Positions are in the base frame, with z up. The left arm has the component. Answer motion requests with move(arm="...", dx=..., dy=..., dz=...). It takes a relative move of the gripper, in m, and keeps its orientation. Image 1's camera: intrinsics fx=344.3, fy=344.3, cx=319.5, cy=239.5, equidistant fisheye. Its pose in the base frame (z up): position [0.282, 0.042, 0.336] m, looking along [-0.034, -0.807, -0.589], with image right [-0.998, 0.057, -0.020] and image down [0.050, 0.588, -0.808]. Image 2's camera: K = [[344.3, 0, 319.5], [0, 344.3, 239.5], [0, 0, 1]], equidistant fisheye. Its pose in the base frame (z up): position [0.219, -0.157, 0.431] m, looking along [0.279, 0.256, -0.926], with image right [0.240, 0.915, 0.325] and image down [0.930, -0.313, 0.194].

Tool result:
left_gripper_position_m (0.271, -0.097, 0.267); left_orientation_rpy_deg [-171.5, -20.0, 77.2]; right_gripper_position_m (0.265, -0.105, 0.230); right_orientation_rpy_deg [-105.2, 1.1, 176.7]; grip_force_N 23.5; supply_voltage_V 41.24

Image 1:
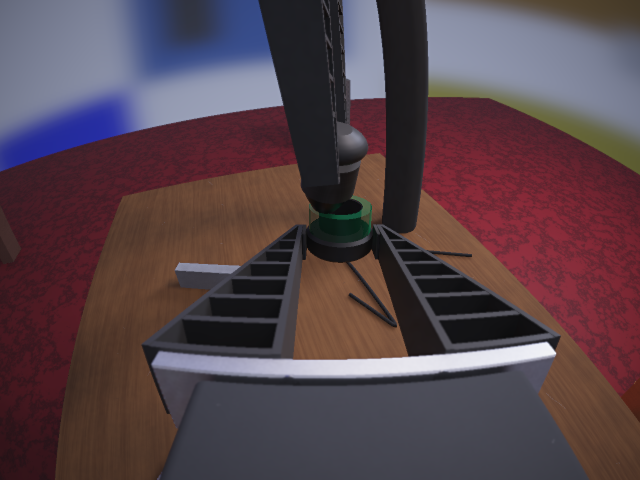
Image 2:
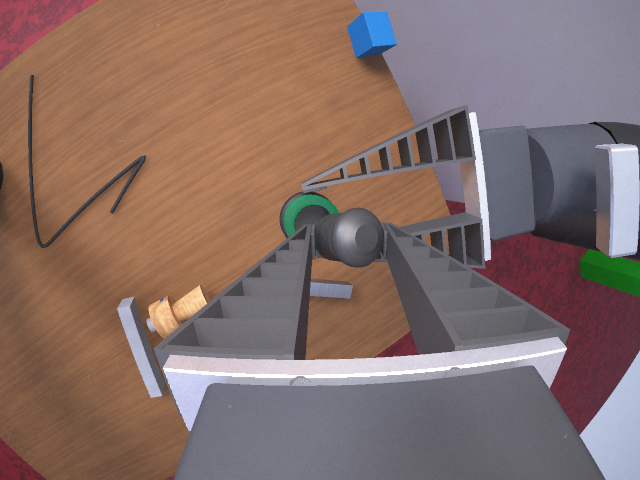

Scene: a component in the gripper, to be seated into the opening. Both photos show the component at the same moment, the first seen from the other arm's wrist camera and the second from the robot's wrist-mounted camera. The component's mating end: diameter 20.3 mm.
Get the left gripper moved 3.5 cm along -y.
move(arm="left", dx=0.000, dy=-0.035, dz=0.000)
